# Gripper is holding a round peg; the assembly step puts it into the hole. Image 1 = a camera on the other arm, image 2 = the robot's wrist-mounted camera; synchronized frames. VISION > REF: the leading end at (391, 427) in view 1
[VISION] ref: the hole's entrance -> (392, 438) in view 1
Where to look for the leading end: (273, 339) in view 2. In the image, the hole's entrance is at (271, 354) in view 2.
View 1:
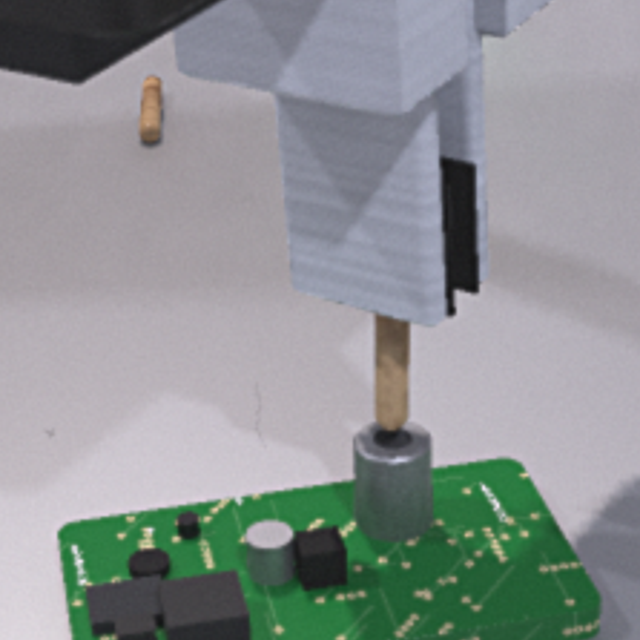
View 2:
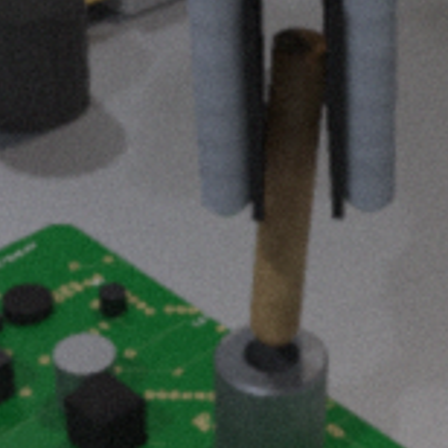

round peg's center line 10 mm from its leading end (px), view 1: (391, 358)
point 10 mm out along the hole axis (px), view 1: (391, 370)
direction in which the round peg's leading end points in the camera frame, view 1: [0.03, 0.91, 0.41]
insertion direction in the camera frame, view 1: [0.05, 0.89, 0.45]
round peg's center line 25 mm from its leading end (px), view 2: (296, 92)
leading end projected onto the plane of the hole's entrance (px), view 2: (272, 352)
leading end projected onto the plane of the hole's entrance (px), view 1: (391, 437)
